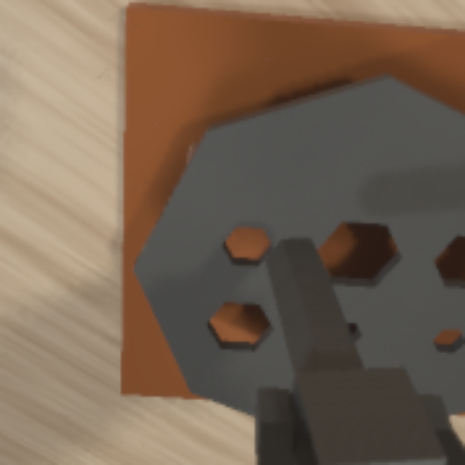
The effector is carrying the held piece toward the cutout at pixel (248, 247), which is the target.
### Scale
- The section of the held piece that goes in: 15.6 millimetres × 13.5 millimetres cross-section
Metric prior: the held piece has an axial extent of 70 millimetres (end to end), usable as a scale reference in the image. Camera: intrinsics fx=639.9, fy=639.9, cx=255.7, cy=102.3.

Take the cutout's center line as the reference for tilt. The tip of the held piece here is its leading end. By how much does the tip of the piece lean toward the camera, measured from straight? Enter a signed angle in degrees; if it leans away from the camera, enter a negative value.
2.2°

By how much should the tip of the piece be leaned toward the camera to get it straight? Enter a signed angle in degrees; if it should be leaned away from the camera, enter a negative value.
-2.2°

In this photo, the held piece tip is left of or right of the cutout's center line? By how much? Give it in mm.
right, 12.8 mm

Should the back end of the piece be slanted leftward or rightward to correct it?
It should be slanted leftward.

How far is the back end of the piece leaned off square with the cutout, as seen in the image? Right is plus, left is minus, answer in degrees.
8.0°

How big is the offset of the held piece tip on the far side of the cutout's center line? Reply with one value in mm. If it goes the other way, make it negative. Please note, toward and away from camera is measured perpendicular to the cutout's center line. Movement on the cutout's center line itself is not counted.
-12.7

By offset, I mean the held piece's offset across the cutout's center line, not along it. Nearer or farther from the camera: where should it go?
farther

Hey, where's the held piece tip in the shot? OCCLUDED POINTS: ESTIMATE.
[293, 257]

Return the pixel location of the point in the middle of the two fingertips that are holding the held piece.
[347, 405]

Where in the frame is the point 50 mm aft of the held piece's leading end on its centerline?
[343, 414]

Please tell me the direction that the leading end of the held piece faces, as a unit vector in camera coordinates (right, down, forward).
[-0.15, -0.40, 0.91]

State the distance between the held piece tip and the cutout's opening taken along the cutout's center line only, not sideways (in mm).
23.9 mm

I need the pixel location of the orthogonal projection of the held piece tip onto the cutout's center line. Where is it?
[247, 297]

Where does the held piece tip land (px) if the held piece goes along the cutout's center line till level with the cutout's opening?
[288, 210]

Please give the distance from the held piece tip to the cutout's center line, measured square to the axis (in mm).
18.0 mm
